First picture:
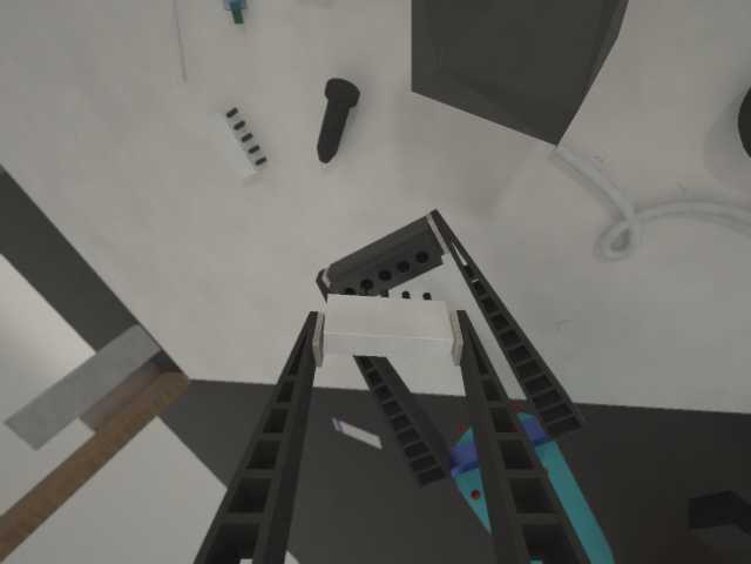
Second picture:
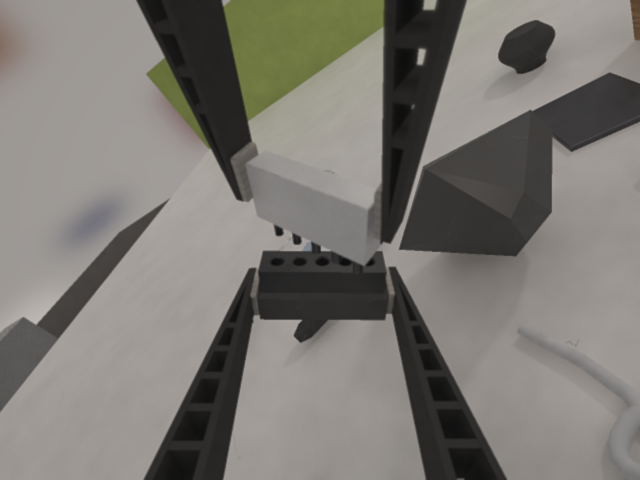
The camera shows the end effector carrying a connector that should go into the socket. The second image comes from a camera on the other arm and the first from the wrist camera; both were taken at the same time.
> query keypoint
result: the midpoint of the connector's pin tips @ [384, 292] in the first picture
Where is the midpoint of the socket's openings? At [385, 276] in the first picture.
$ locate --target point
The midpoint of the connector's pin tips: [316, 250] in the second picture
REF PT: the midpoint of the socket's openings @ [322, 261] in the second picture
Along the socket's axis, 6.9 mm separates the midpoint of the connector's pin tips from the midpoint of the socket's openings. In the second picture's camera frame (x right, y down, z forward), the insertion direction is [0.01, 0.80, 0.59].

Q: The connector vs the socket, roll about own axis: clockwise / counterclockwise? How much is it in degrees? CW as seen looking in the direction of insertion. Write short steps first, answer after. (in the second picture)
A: Across its leading end, its midline runs from [276, 232] to [361, 272]
Matched to the socket, that would run from [264, 252] to [368, 249]
So it's rolled about 34° clockwise
So: 34 degrees clockwise
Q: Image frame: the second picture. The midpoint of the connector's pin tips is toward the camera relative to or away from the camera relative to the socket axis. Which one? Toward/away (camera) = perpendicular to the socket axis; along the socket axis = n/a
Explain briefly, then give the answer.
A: The second picture: leading end at [316, 250], socket at [322, 261]
The first picture: leading end at [384, 292], socket at [385, 276]
Let g be the gap along the axis, d the offset away from the second picture's camera, and s the offset to the right in the second picture
s ≈ -2.0 mm
In the second picture it looks 3.4 mm out along the axis: 0.77 g + 0.63 d + 0.01 s = 3.4
In the first picture it looks 6.2 mm out along the axis: 0.42 g - 0.79 d - 0.45 s = 6.2
Solving: g = 6.9 mm, d = -3.0 mm
So: toward
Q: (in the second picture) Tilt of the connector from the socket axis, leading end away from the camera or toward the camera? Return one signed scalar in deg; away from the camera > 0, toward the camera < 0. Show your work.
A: Leading end at [316, 250]
20 mm back along its center line: [312, 203]
If it were straight, that would be at [315, 198]
The difference has a component of 4.8 px toward the camera
At about 1.67 px/mm, that's 4.8 / 1.67 = 2.9 mm
Its back end leans asin(2.9 / 20) = 8° that way, so its leading end points away from the camera
So: 8
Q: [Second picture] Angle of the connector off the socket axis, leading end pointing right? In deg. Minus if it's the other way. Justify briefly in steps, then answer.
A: Leading end at [316, 250]
20 mm back along its center line: [312, 203]
If it were straight, that would be at [315, 198]
The difference has a component of 2.4 px left
At about 3.36 px/mm, that's 2.4 / 3.36 = 0.7 mm
Its back end leans asin(0.7 / 20) = 2° that way, so its leading end points right
So: 2
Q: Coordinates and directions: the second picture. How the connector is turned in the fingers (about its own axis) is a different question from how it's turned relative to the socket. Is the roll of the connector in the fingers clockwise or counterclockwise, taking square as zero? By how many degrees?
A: 7 degrees clockwise
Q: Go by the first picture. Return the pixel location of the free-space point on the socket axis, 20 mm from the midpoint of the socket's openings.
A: [385, 300]
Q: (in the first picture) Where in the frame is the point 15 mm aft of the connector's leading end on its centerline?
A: [386, 318]
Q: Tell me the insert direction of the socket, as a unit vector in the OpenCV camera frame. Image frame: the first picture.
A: [0.02, -0.44, 0.90]
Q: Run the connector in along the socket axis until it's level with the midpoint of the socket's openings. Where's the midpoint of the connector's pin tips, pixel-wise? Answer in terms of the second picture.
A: [316, 266]
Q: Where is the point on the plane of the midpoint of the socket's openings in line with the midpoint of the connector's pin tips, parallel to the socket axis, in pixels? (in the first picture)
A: [384, 284]
